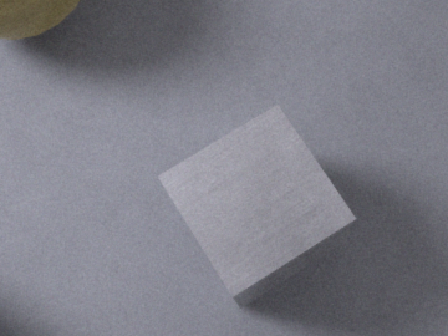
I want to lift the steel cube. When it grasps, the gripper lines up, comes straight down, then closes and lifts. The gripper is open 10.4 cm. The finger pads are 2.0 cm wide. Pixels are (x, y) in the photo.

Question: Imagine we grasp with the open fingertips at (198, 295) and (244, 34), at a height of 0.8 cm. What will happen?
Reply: It slips out as the fingers close.
